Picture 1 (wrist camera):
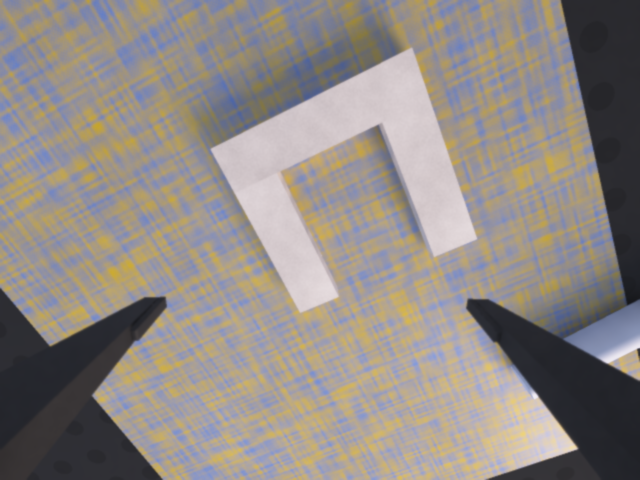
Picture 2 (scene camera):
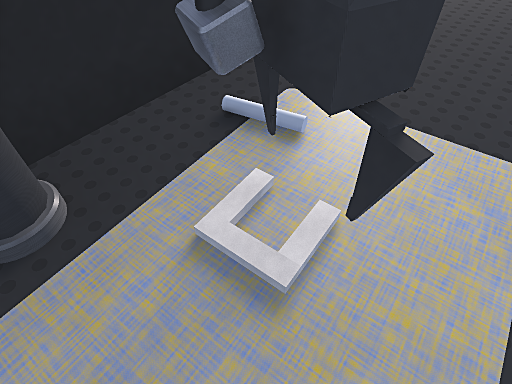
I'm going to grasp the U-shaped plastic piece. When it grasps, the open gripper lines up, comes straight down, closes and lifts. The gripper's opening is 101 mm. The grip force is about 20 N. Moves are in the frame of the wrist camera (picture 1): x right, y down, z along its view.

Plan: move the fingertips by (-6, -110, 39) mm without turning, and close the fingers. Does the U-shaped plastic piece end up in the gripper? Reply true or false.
false
